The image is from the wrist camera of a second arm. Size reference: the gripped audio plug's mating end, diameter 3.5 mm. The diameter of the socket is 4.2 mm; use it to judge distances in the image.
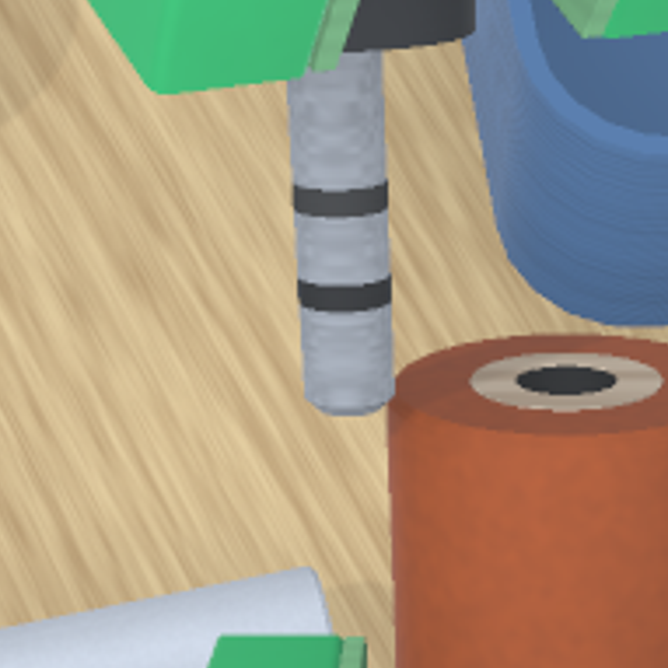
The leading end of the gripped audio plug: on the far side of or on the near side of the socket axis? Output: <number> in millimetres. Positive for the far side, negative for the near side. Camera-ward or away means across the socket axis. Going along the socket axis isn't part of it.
-3.5

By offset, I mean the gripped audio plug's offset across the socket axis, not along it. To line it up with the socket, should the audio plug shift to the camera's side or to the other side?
the other side

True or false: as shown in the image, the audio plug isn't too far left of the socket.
False

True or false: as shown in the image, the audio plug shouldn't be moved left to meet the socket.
True
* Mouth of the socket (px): (566, 380)
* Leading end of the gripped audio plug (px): (350, 407)
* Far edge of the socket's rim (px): (563, 366)
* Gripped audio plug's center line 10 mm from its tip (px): (337, 144)
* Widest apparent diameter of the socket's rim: 102 px
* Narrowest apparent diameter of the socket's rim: 30 px
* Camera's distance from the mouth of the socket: 8.8 cm
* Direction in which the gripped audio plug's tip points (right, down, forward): [0.00, 0.89, 0.45]
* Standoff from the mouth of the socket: 0.2 mm
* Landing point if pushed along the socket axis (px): (350, 410)
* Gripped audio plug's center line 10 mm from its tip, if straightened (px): (337, 144)
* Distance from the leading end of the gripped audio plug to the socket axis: 9.3 mm
